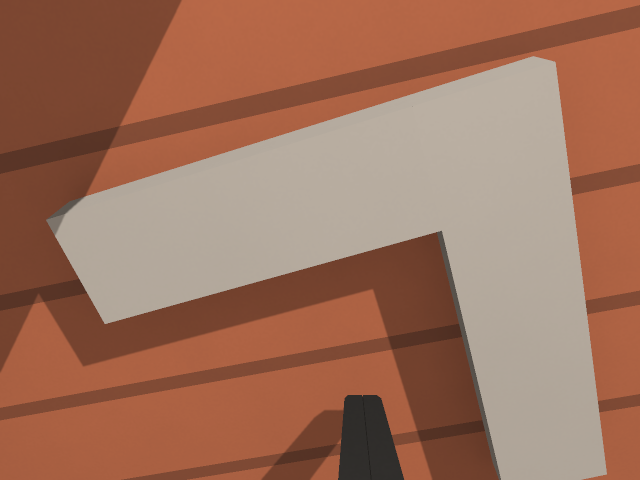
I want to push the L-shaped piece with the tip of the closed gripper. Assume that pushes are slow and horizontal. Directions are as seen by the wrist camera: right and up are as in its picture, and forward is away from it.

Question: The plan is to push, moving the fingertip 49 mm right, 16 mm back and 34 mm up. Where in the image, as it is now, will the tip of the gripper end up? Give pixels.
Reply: (590, 267)

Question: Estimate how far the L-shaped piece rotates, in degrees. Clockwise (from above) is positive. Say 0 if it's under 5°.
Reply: -30
